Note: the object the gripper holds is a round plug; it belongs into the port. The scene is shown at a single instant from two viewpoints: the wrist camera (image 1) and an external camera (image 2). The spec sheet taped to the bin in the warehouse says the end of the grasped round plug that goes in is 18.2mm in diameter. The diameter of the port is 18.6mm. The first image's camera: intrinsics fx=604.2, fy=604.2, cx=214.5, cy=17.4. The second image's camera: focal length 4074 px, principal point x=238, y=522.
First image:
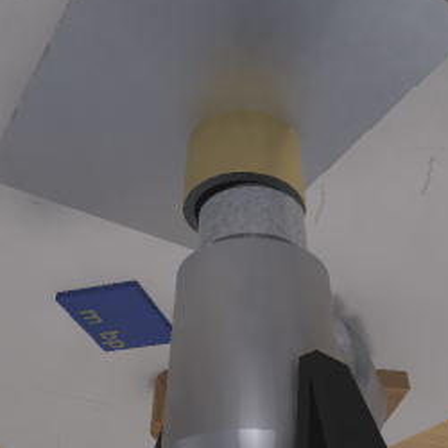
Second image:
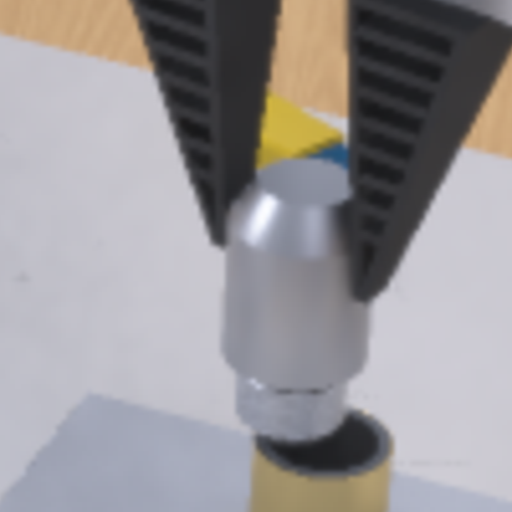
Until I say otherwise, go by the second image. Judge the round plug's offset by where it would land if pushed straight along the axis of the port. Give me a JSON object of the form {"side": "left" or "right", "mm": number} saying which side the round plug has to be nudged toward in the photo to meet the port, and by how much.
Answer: {"side": "right", "mm": 5.9}
